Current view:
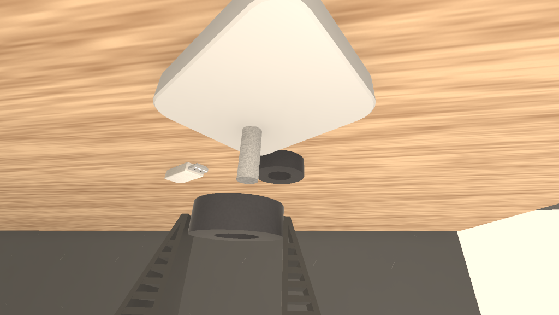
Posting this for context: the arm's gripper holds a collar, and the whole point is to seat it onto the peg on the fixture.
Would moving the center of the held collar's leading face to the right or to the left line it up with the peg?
Right

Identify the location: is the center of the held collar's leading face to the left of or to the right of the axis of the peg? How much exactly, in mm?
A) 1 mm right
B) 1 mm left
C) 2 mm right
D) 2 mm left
D
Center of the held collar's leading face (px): (240, 205)
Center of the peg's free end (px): (247, 180)
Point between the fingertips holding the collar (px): (238, 219)
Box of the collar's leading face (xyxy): [194, 192, 283, 214]
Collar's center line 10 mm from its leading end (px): (237, 227)
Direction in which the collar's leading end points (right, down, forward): [0.02, -0.90, 0.44]
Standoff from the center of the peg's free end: 12 mm
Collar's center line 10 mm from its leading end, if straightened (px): (237, 227)
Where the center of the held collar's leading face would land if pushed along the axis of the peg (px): (243, 180)
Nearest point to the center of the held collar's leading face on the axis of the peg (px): (244, 205)
